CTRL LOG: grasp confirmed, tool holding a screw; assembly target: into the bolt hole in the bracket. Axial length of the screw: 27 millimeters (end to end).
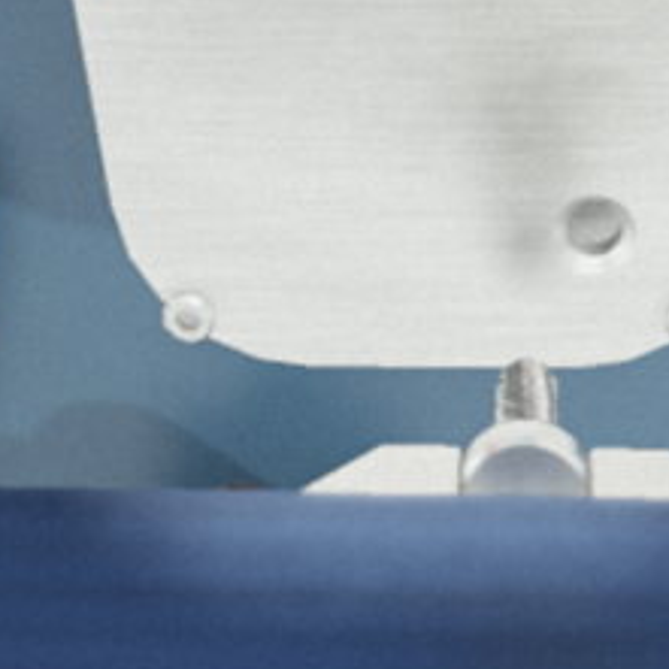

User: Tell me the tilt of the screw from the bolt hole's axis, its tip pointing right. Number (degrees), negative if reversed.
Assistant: -1

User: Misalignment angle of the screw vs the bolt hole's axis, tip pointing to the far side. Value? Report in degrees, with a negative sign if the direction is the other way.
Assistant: 14

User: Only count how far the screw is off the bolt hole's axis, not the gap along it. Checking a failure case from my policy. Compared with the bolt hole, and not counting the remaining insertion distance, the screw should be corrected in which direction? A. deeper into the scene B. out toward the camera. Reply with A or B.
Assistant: B

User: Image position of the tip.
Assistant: [526, 383]

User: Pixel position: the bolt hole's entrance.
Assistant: [594, 235]

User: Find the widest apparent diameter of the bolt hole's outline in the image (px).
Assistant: 60

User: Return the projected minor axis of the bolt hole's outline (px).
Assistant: 54

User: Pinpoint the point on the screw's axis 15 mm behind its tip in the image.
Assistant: [525, 443]

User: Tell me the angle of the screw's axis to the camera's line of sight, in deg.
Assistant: 18

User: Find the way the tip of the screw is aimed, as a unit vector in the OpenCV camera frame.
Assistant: [0.01, -0.39, 0.92]

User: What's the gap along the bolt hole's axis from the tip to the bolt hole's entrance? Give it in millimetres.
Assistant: 12 mm

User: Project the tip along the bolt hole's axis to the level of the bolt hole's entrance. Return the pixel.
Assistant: [527, 318]

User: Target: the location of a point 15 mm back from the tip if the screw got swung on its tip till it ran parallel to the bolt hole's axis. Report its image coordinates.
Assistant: [525, 483]
